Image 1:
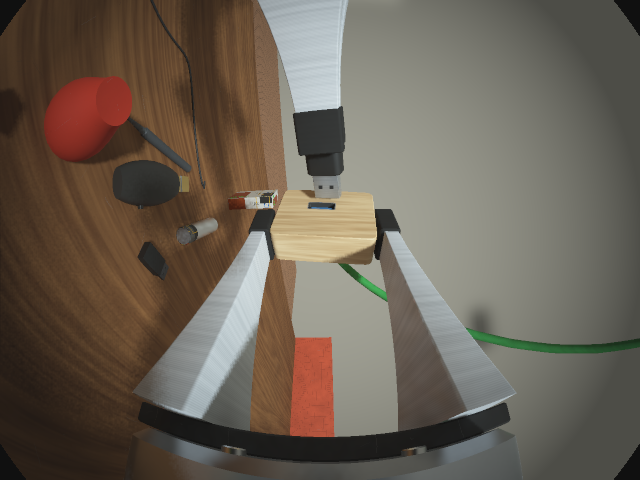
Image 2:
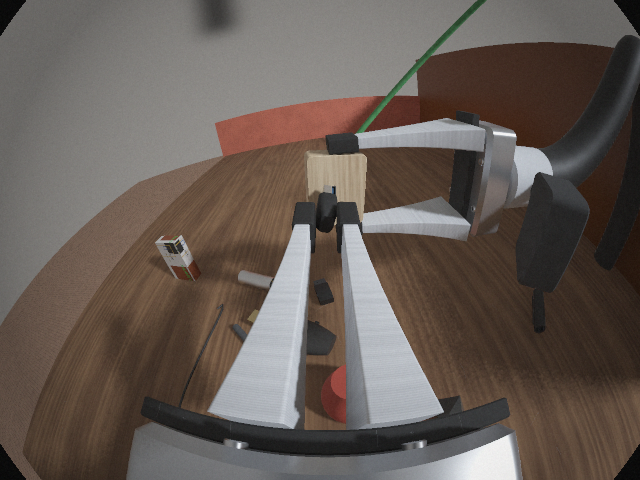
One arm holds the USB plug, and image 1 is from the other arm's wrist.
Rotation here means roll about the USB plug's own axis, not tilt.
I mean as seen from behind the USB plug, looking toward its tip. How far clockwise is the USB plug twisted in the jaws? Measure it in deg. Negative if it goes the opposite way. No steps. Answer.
11

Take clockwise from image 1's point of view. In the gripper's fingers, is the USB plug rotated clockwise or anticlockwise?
clockwise
